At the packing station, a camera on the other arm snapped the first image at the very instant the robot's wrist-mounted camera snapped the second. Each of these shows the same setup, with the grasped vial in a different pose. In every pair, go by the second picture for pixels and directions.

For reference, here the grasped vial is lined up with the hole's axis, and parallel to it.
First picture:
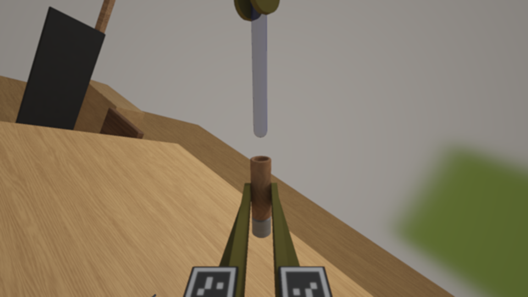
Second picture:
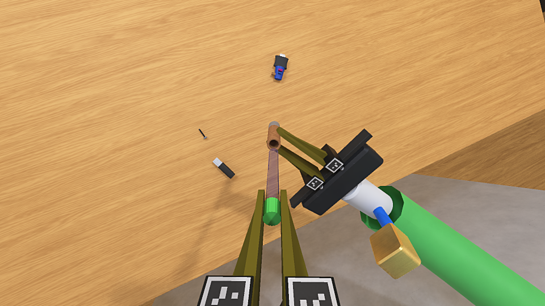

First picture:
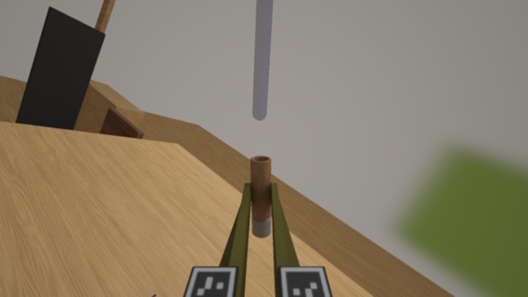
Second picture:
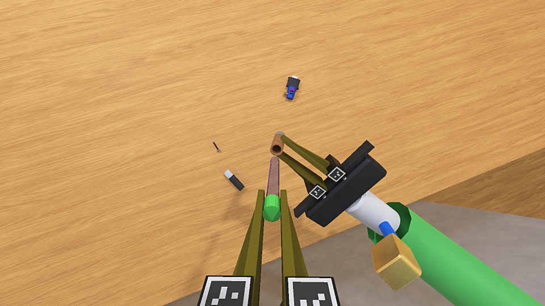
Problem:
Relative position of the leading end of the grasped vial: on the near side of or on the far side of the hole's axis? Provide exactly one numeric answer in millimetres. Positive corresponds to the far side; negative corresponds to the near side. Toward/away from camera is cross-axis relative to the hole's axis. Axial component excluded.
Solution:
1.1
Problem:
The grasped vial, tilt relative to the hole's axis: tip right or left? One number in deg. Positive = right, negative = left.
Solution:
-4
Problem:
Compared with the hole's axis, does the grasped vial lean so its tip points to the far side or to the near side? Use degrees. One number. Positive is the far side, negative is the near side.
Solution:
2
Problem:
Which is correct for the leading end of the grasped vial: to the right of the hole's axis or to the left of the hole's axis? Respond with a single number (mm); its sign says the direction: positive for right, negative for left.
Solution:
0.9
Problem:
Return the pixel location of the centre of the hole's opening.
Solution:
(276, 149)
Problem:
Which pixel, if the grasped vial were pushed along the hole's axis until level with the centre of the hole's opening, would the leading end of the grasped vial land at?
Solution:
(277, 151)

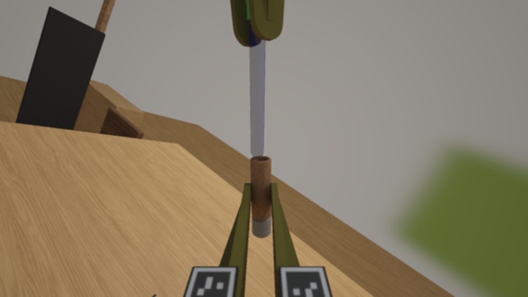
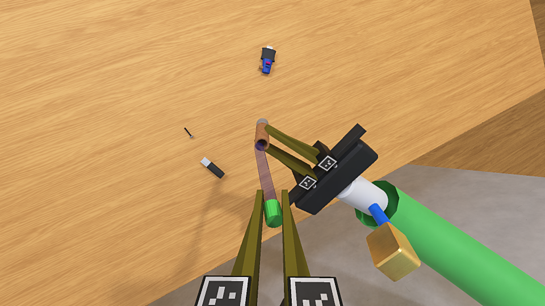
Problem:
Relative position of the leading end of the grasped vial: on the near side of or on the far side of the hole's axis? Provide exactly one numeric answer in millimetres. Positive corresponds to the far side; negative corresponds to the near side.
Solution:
0.5
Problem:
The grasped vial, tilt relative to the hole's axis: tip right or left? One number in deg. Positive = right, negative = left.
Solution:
-8
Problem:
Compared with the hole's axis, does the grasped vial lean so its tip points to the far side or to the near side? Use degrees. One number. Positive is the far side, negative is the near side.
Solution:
-4
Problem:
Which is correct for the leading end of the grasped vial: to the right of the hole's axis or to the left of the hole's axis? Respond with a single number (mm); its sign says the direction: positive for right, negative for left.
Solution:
-3.3
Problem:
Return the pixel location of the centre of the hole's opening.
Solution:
(261, 144)
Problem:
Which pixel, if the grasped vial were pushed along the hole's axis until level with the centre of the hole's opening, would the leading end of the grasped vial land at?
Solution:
(258, 144)

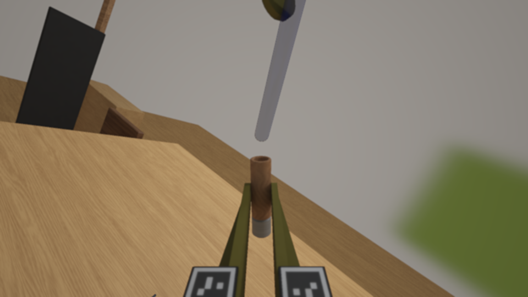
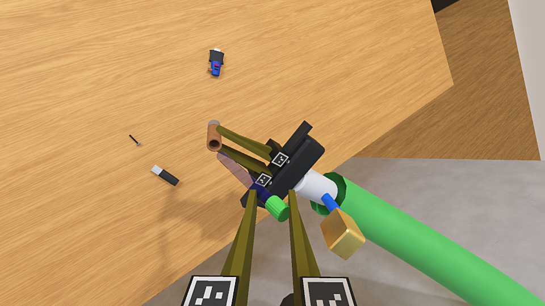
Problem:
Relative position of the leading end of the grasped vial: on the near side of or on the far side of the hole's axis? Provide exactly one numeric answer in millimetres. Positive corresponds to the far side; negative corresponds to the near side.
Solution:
2.9
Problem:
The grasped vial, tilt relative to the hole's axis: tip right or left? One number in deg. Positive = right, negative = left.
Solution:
-23
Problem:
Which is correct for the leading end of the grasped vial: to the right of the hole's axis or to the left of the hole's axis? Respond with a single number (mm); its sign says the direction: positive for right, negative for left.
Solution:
4.4
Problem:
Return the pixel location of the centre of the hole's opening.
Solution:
(214, 145)
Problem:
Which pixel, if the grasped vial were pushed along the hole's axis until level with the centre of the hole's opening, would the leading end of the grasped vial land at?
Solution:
(219, 148)

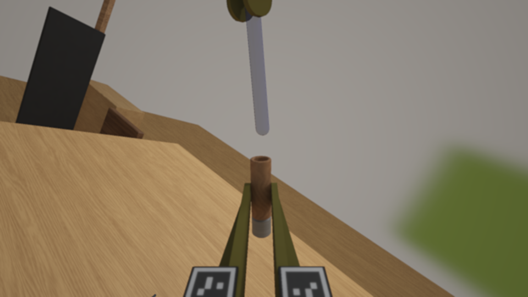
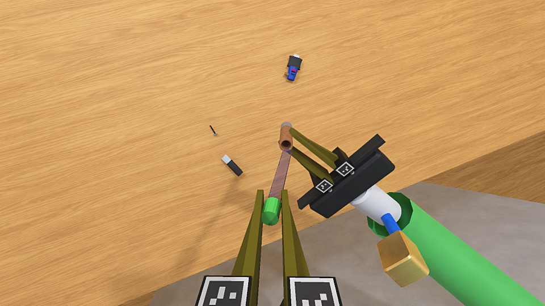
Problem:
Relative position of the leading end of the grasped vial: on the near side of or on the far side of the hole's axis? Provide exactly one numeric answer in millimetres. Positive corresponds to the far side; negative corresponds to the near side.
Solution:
-1.1
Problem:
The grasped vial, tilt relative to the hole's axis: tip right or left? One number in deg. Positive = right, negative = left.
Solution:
6
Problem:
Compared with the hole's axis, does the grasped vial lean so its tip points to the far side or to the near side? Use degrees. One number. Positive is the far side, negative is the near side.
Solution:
0
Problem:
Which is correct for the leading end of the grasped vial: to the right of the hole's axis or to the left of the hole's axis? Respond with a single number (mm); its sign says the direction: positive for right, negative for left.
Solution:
1.3
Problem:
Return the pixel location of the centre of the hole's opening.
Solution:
(286, 145)
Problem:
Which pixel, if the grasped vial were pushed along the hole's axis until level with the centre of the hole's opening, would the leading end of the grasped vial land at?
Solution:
(287, 144)

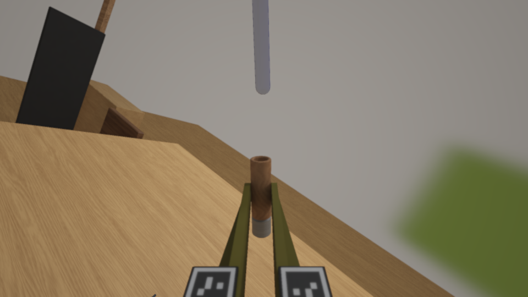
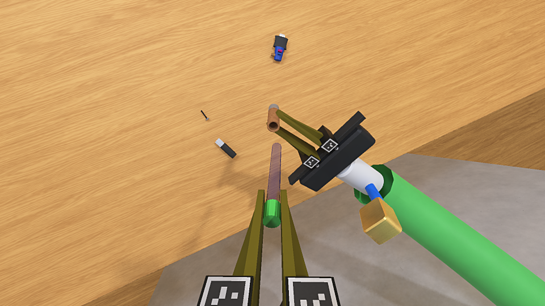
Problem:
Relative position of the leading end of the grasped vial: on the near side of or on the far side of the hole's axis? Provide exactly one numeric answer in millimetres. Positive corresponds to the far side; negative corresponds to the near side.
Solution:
0.5
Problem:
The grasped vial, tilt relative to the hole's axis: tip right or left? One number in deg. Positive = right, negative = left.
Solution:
2
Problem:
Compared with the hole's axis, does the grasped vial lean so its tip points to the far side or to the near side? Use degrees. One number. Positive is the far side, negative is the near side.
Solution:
0
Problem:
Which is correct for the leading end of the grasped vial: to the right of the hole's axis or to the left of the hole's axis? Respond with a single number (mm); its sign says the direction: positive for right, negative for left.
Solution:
3.6
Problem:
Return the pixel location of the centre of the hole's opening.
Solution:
(273, 126)
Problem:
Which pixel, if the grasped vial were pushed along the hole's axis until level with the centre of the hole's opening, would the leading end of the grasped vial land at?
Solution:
(276, 127)
